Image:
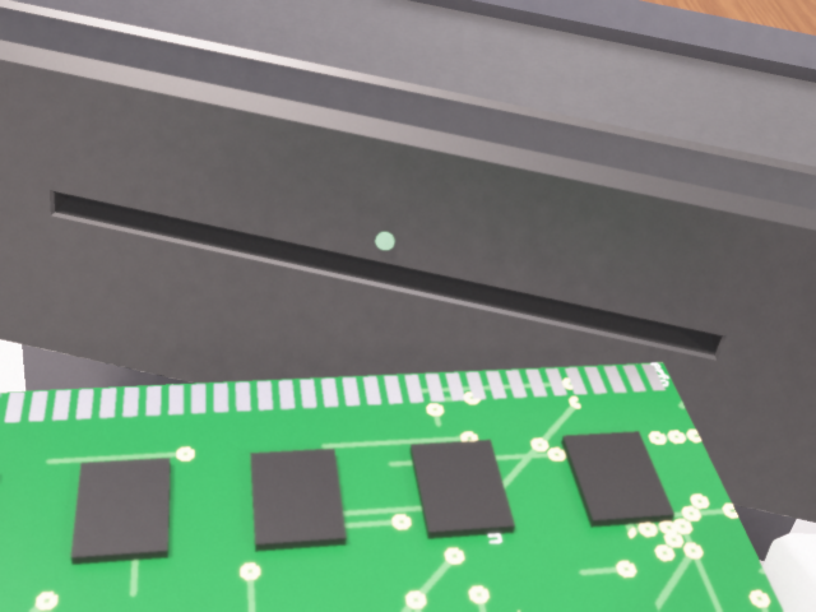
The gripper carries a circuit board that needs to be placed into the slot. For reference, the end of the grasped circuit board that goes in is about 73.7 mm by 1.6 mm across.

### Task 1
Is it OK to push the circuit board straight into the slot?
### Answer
Not yet. Tilt the circuit board's back end 20° left, pivoting on its leading end. Turn it 3° clockwise, as seen from its back end. Shift the circuit board 4 mm right and 2 mm toward the camera. Then guide it straight in.
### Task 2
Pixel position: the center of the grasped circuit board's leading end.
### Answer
(294, 383)
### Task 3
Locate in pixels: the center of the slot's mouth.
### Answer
(380, 274)
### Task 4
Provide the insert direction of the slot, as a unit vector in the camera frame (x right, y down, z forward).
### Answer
[0.16, -0.55, 0.82]
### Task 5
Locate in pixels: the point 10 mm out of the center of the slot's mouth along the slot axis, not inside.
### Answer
(361, 326)
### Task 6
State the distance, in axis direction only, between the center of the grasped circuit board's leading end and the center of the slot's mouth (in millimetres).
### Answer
20 mm
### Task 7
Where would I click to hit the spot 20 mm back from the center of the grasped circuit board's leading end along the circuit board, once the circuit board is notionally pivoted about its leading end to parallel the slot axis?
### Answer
(229, 537)
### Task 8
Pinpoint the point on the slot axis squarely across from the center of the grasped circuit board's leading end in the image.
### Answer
(341, 384)
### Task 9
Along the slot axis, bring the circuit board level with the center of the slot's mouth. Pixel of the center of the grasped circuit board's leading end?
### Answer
(339, 274)
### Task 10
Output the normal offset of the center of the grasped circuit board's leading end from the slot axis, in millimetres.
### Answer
5 mm
